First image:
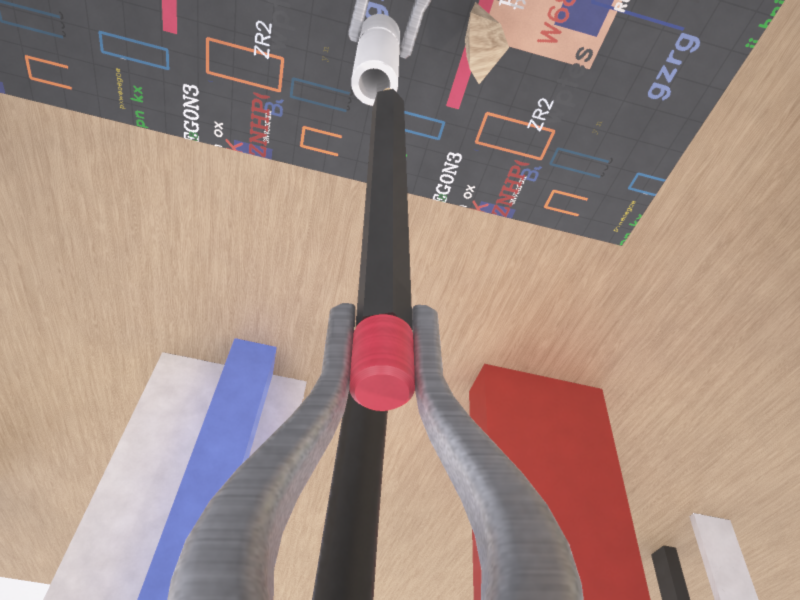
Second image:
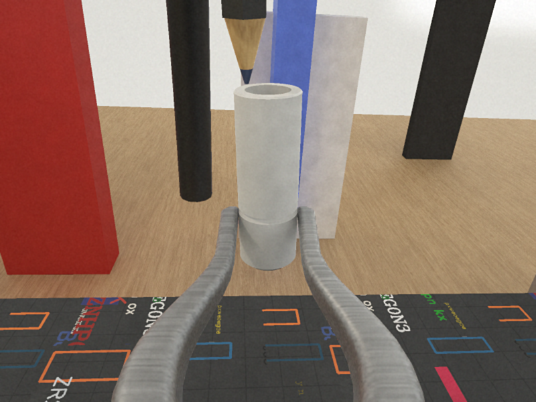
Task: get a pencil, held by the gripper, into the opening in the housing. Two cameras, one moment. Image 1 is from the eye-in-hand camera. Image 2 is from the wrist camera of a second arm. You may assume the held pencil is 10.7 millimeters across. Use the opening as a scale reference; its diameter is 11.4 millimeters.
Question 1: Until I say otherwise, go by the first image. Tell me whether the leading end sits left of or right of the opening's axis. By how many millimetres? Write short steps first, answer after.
Leading end at (388, 88), opening at (374, 84)
Gap along the axis ≈ 1.5 mm
Pushed straight in, it lands at (388, 86)
Its miss has a component of 14.3 px right
Scale that way ≈ 2.82 px/mm
Offset = 14.3 / 2.82 = 5.1 mm
So: right, 5.1 mm
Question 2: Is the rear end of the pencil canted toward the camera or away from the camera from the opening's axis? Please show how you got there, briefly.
If it were straight, the pencil would be seen about 24° from end-on
It's seen about 19° from end-on
Its rear end leans 24 - 19 = 5° toward the camera, so its leading end points away from the camera
So: toward
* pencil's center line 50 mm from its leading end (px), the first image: (387, 148)
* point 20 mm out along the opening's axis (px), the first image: (371, 109)
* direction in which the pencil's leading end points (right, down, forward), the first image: [-0.01, -0.63, 0.78]
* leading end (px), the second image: (246, 83)
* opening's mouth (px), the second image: (267, 89)
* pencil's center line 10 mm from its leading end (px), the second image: (245, 38)
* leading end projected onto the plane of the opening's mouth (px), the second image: (246, 90)
